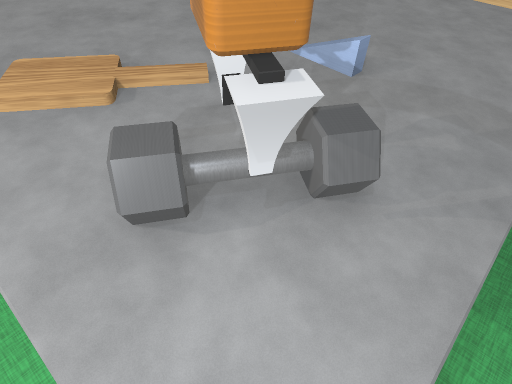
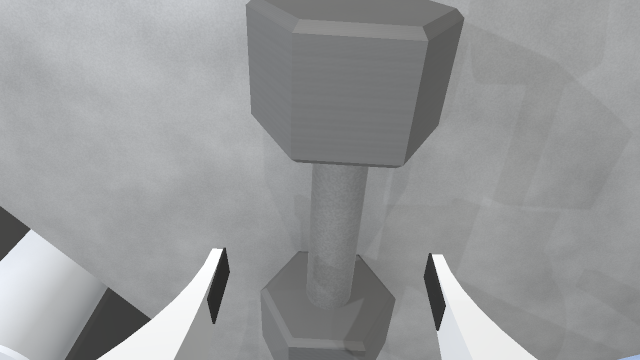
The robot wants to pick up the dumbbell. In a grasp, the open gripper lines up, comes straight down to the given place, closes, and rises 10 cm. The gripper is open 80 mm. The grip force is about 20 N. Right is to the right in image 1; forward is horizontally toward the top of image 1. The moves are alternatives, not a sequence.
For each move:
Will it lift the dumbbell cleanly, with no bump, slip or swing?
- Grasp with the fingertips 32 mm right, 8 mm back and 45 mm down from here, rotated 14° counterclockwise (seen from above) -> No.
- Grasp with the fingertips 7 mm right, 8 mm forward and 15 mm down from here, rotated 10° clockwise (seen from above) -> No.
